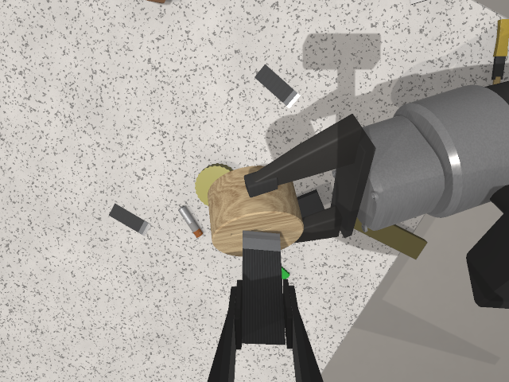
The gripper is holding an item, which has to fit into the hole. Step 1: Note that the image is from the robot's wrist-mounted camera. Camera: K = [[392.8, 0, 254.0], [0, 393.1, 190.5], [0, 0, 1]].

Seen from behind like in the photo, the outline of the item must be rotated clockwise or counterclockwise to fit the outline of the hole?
counterclockwise

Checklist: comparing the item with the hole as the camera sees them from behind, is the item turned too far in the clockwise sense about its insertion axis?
Yes

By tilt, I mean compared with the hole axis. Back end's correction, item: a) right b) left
a

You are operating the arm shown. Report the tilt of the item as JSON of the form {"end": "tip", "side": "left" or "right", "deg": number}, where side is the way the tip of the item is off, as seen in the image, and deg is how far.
{"end": "tip", "side": "right", "deg": 7.8}

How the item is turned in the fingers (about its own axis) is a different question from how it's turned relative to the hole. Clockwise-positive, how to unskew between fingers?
-13.3°

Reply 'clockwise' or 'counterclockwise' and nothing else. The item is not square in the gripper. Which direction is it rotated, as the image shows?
clockwise

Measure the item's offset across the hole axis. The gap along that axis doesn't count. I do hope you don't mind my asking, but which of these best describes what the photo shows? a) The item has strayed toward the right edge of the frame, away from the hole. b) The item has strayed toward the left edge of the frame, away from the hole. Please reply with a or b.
a
